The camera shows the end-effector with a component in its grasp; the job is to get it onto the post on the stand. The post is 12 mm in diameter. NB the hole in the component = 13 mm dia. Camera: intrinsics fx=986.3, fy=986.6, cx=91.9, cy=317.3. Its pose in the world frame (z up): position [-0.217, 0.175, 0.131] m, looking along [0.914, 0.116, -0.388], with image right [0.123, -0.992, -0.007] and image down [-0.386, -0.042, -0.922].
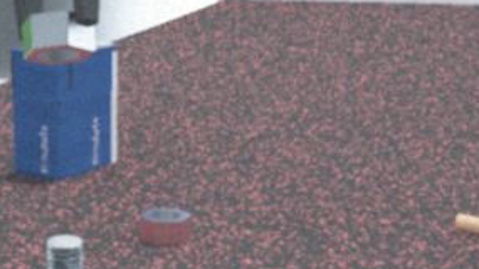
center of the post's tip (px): [64, 240]
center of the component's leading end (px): [59, 55]
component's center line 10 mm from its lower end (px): [57, 22]
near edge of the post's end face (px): [64, 246]
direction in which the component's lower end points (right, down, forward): [0.05, 1.00, 0.00]
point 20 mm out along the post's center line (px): [63, 180]
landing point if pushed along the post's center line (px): [62, 241]
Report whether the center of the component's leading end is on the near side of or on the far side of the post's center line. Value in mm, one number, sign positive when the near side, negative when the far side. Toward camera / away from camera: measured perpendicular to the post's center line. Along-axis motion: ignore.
+0.8
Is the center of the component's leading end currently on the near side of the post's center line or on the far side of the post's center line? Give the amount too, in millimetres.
0.8 mm to the near side
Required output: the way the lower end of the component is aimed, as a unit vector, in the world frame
[-0.37, -0.09, -0.92]
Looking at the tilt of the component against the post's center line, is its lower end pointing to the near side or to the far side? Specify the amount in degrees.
23° to the near side
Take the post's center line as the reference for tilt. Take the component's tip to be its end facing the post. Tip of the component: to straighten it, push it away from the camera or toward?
Away
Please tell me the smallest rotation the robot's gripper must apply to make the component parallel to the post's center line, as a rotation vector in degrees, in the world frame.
[5, -22, 0]
